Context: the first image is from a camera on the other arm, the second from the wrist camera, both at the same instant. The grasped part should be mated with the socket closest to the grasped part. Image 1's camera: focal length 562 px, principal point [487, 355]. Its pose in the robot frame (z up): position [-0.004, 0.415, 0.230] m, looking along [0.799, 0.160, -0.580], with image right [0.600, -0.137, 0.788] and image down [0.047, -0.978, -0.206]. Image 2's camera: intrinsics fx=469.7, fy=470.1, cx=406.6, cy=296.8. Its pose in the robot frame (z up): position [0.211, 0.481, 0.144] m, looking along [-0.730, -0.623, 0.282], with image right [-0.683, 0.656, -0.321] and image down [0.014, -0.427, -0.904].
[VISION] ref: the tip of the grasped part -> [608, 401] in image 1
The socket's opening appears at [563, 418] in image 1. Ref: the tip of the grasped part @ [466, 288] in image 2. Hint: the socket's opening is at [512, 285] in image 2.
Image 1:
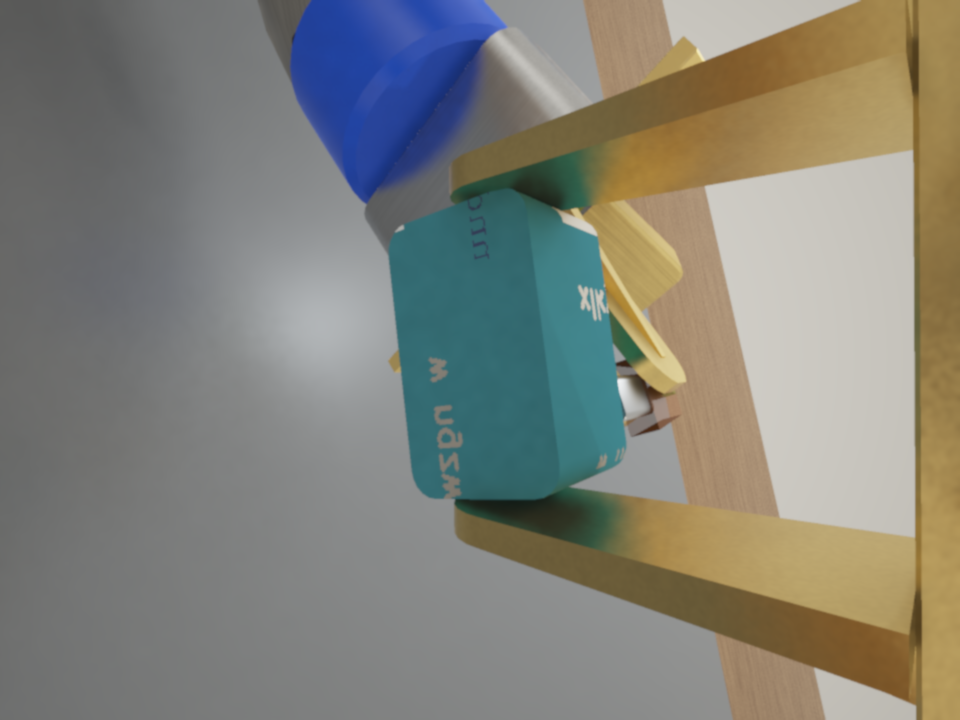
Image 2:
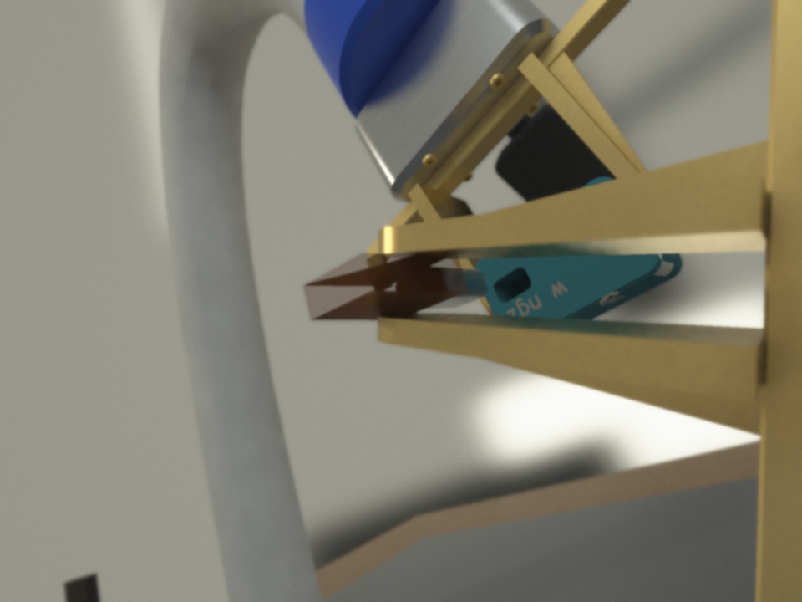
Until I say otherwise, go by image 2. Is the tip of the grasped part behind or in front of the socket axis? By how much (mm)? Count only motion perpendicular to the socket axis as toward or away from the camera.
2 mm in front
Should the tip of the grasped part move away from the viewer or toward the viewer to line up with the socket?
away
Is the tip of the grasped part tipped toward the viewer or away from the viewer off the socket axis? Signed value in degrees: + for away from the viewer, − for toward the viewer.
0
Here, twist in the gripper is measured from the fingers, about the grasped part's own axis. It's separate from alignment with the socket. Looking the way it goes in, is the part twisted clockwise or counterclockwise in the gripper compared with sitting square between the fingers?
It's twisted counterclockwise in the gripper.
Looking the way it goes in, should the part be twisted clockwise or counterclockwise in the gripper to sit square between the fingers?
It should be twisted clockwise in the gripper.
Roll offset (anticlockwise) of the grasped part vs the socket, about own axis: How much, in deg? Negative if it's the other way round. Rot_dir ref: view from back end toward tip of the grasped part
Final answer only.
-10
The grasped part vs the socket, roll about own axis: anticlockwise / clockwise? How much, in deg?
10 deg clockwise
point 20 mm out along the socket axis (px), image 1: [604, 409]
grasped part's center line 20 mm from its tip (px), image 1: [638, 395]
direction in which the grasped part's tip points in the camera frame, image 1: [-0.57, 0.00, -0.82]
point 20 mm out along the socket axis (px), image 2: [475, 284]
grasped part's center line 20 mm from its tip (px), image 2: [414, 288]
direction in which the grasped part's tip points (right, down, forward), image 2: [0.64, -0.01, 0.77]
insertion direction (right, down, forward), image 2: [0.64, -0.01, 0.77]
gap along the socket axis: 28 mm
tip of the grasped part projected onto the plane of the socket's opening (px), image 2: [519, 288]
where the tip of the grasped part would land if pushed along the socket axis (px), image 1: [552, 411]
